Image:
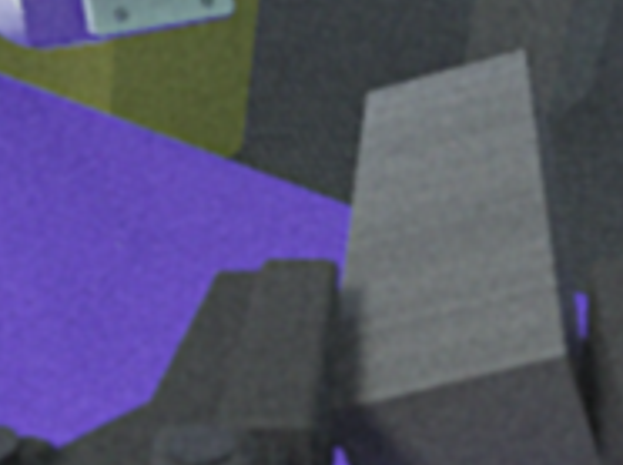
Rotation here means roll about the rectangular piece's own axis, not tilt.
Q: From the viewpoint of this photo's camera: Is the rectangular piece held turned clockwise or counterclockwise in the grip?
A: Counterclockwise
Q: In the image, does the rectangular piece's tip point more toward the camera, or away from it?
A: Away
